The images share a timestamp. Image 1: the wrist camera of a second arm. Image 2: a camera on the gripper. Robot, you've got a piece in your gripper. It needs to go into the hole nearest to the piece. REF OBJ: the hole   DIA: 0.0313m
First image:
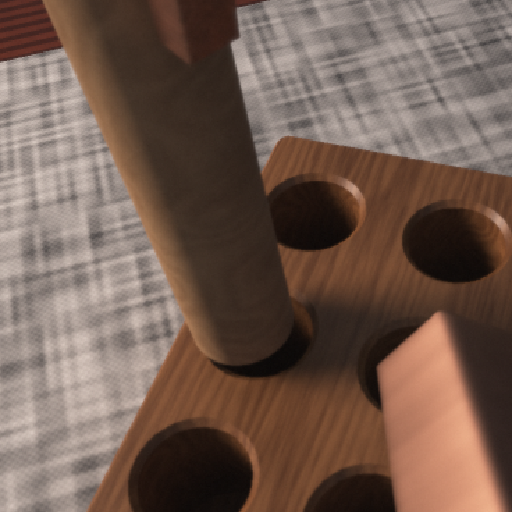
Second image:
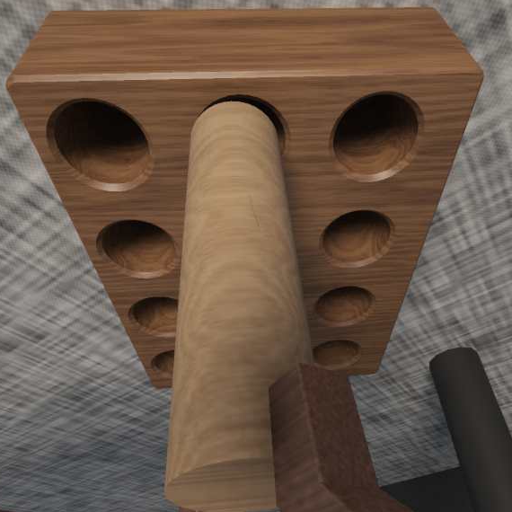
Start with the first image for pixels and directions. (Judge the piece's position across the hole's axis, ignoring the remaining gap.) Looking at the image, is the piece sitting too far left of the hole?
Yes
